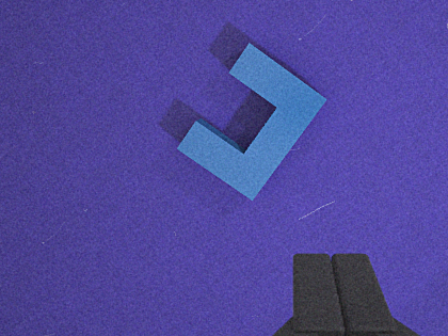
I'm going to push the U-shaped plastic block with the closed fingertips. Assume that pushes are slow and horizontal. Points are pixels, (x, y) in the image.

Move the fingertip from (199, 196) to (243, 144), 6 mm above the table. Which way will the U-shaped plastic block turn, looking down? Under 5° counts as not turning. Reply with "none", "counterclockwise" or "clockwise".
none
